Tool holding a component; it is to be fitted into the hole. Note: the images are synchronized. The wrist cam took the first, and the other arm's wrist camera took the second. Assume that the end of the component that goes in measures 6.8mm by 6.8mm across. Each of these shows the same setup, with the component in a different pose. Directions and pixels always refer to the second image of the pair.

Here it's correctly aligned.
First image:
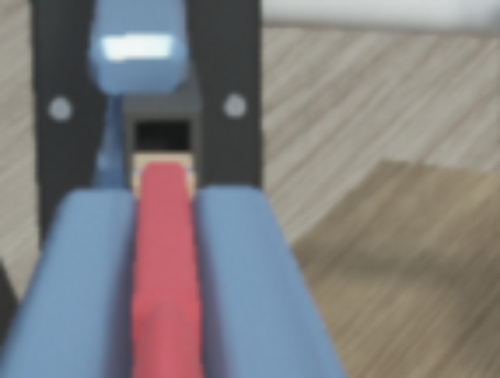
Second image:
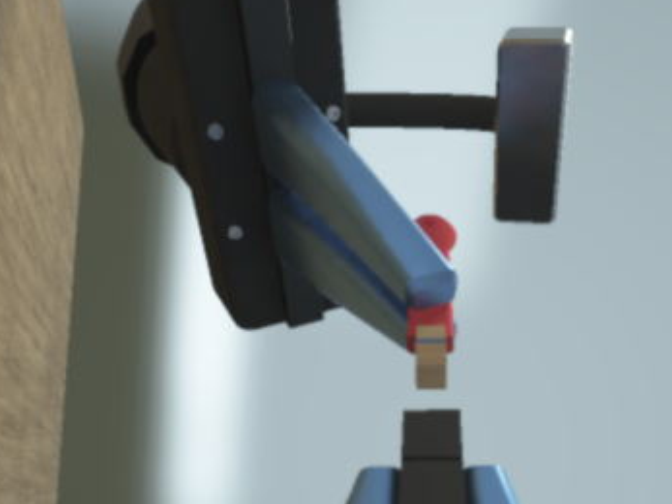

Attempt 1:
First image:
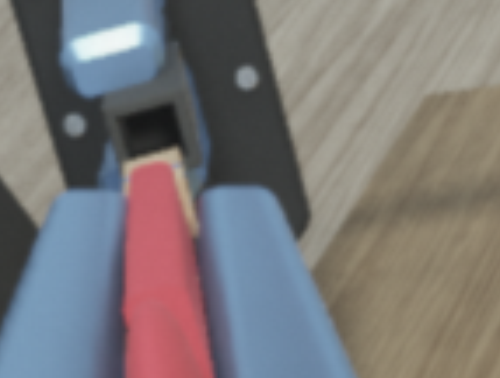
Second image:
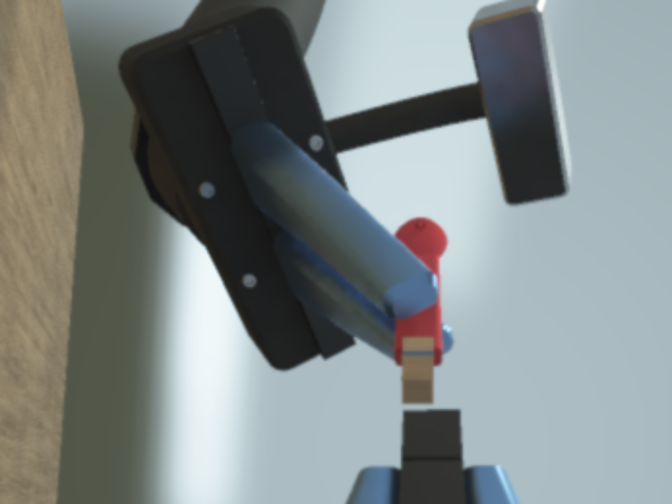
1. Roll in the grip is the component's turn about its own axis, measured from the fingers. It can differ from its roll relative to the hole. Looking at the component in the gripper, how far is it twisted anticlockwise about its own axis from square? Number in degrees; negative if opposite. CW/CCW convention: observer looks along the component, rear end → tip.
15
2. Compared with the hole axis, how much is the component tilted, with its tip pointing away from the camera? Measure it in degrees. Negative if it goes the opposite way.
1
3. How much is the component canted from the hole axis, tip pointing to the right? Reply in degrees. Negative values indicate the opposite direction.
0
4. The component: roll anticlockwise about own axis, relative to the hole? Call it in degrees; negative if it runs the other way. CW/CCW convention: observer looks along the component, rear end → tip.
0
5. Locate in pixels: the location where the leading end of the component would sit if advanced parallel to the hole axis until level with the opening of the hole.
(417, 430)

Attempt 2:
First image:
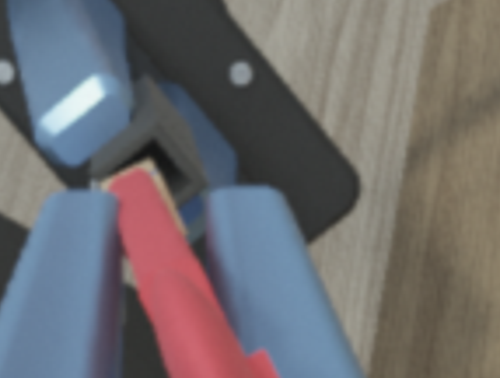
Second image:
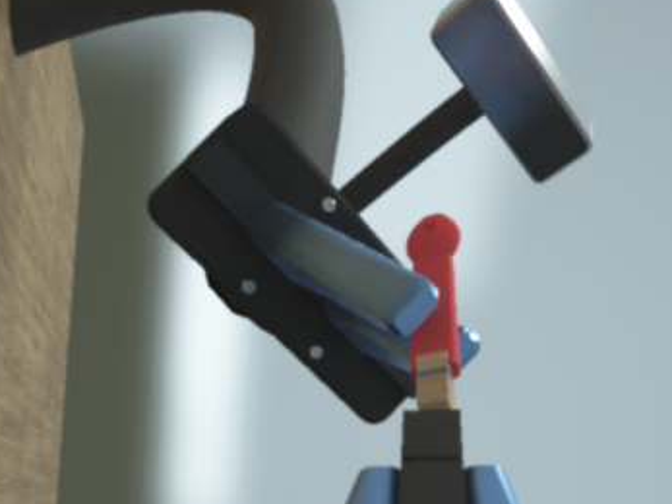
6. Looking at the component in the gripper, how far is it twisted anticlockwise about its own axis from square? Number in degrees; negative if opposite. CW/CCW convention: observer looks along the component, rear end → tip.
24
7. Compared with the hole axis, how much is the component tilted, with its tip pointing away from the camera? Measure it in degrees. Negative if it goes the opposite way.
4
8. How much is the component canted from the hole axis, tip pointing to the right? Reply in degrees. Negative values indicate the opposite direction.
0
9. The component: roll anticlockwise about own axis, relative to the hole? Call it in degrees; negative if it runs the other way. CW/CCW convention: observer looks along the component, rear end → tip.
-14
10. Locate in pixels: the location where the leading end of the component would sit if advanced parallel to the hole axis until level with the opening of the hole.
(436, 436)

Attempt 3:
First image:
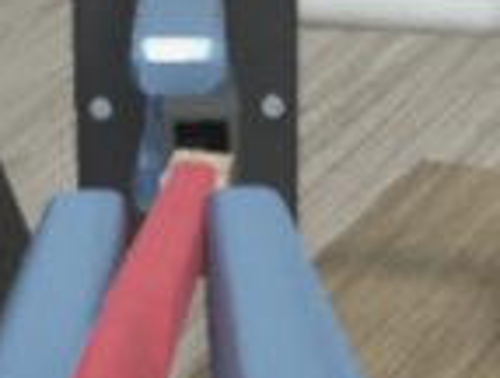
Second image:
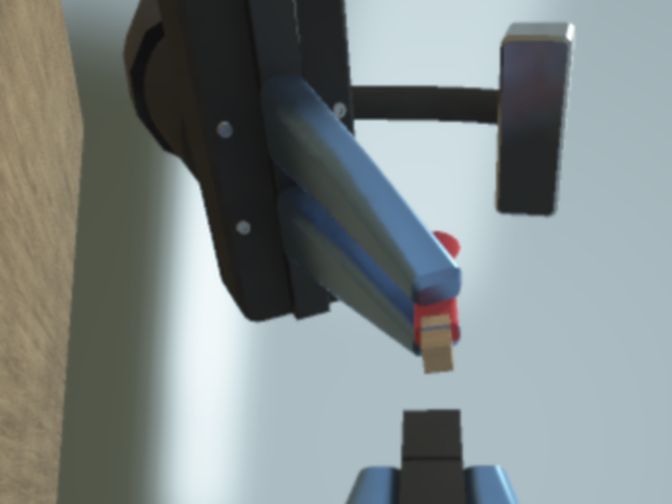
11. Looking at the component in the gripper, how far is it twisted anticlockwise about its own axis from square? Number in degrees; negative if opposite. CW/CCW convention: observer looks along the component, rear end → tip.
-6
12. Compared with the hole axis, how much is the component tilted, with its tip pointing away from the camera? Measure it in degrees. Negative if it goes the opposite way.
-6
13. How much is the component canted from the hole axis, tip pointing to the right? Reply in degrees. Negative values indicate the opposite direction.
0
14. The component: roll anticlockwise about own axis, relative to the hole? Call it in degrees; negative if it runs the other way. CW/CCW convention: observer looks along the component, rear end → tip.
-6
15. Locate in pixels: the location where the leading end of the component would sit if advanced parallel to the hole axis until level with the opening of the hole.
(439, 430)
